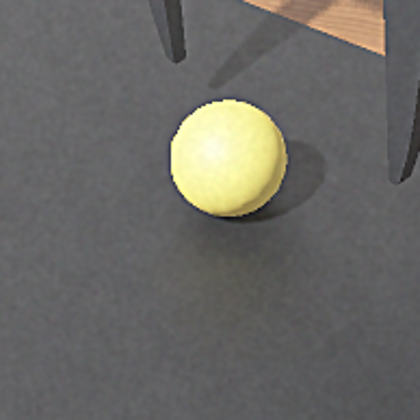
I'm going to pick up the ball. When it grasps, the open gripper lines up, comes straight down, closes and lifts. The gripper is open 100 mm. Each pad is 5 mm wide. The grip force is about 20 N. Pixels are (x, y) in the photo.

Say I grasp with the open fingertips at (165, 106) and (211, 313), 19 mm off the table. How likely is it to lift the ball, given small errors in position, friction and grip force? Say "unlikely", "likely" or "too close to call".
unlikely
